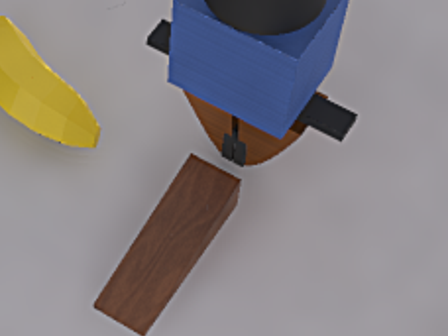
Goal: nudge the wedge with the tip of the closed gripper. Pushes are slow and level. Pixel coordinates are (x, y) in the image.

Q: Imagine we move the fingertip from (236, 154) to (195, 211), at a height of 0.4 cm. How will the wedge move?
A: It slides along with almost no turn.

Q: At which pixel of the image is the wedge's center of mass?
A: (179, 230)
